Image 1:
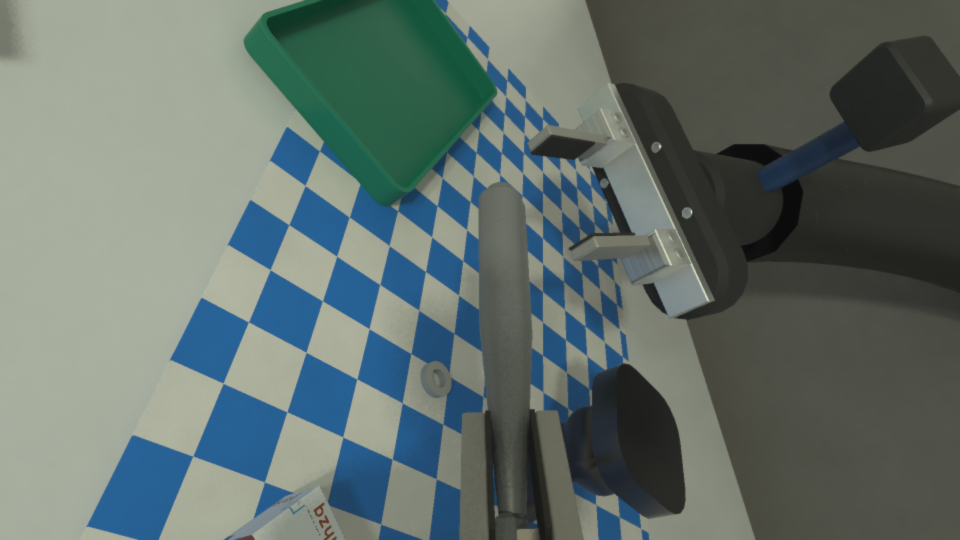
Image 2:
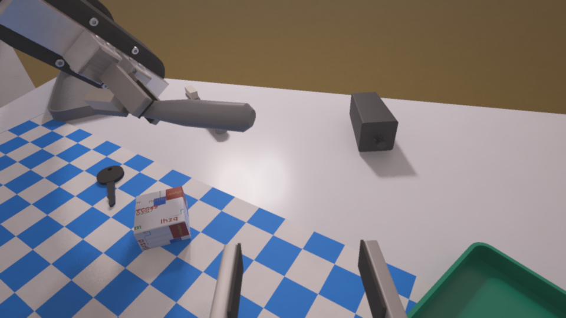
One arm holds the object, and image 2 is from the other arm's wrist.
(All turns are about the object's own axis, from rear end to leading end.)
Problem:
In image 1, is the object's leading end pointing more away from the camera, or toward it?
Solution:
away
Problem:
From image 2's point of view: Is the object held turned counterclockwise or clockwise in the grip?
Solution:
clockwise
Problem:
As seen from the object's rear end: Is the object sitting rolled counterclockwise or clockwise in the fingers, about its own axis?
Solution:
counterclockwise
